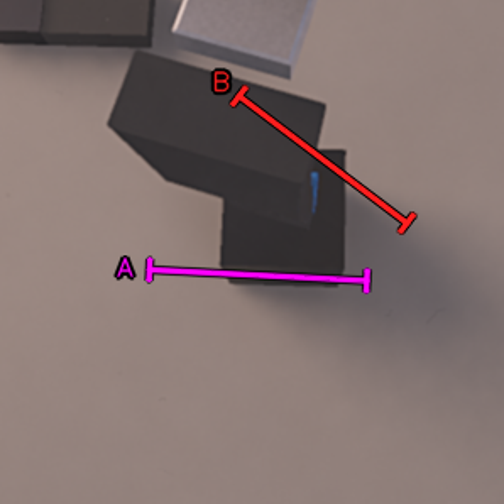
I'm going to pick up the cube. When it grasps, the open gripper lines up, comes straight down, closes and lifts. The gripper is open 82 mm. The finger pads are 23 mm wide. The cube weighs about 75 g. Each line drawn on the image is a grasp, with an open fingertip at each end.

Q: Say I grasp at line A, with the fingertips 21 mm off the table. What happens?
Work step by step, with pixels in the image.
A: Open fingertips: (149, 269) and (366, 280)
Way in: clear.
The fingers overlap it by 22 mm from their tips.
Width at the pads: 44 mm
Once gripped, the pads press on it head-on.
Weight: about 75 g
Center of mass: (284, 220), 19 mm horizontally from the middle of where it's gripped
The pads can hold that.
Answer: It's held firmly, and lifts cleanly.
